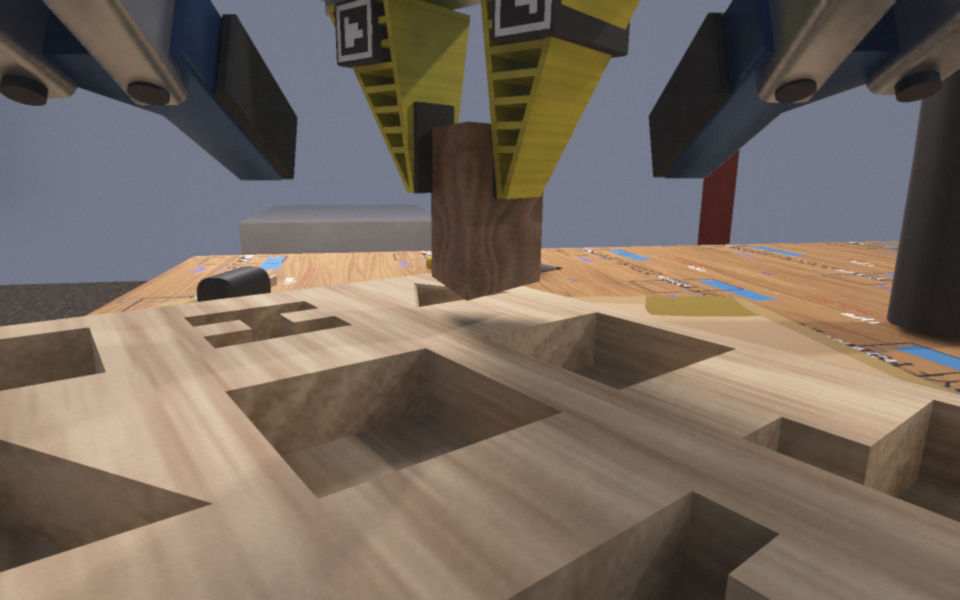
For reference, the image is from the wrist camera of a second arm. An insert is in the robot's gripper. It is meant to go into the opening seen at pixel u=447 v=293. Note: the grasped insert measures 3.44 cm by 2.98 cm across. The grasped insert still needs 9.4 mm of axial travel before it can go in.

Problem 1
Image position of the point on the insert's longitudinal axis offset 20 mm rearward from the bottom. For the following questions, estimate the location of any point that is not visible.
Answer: (480, 217)
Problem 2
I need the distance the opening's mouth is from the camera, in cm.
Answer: 20.2 cm
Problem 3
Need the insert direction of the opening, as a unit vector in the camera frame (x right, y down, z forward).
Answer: [-0.01, 0.97, 0.23]
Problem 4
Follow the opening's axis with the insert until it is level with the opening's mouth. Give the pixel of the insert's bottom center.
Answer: (479, 316)
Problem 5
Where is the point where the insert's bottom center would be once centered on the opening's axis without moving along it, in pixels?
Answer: (446, 267)
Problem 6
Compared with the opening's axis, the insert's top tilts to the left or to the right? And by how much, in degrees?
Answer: 0 deg
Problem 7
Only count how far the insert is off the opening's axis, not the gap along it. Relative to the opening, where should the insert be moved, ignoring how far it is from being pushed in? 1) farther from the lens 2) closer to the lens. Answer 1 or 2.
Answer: 1
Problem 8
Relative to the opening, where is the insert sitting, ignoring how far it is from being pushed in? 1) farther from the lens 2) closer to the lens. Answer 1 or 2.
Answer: 2
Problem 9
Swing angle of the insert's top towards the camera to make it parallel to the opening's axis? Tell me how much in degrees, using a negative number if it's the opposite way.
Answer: -1
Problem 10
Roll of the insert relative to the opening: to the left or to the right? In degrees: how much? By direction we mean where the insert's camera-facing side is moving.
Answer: 13 deg right
